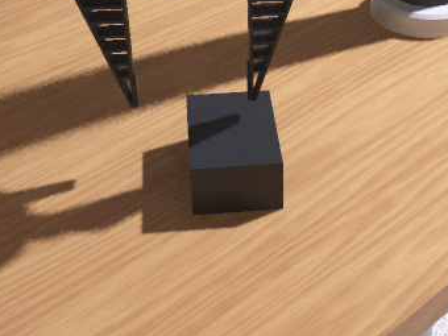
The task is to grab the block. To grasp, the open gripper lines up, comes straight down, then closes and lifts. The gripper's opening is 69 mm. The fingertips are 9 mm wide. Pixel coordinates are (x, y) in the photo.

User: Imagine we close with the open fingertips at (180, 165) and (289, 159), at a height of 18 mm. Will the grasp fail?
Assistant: No.
